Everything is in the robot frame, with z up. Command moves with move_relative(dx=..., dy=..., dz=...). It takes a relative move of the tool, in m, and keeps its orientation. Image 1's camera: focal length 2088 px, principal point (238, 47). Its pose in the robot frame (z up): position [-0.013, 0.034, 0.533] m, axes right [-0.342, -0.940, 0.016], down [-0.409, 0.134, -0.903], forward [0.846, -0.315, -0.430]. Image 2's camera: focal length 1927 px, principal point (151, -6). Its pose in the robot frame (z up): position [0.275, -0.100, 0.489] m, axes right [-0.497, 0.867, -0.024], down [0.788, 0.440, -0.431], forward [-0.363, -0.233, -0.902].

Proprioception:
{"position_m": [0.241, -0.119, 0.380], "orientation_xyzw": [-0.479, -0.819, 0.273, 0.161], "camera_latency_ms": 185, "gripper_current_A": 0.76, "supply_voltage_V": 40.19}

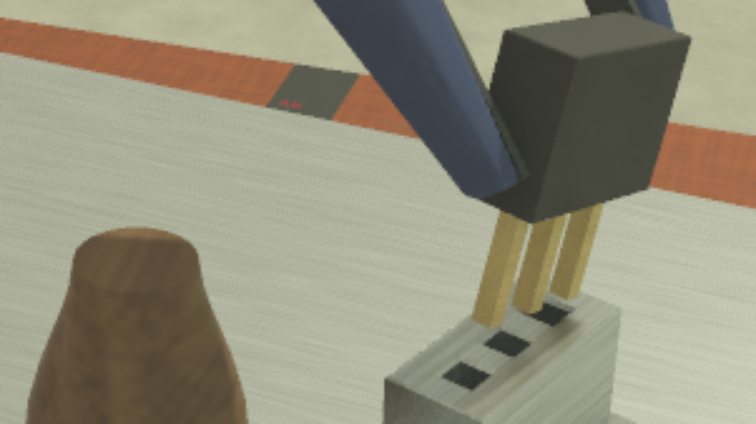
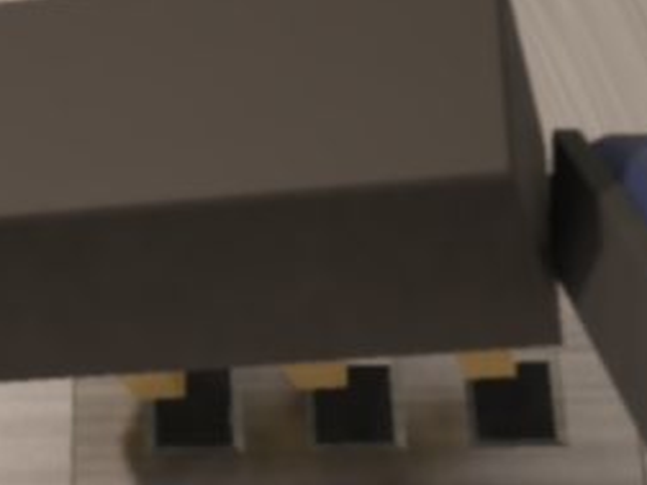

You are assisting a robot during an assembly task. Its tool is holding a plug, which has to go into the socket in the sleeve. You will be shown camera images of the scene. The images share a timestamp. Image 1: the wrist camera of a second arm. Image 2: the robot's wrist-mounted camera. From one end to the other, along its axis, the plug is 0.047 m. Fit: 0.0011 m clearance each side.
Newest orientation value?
[-0.479, -0.819, 0.273, 0.161]

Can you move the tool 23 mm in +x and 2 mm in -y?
move_relative(dx=0.023, dy=-0.002, dz=0.000)
